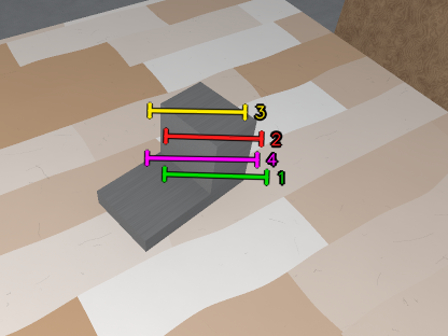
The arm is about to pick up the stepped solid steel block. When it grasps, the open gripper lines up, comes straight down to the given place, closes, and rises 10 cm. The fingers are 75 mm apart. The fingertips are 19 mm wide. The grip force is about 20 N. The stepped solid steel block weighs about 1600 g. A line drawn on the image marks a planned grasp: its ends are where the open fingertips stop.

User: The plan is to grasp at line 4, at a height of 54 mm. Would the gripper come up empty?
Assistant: Yes
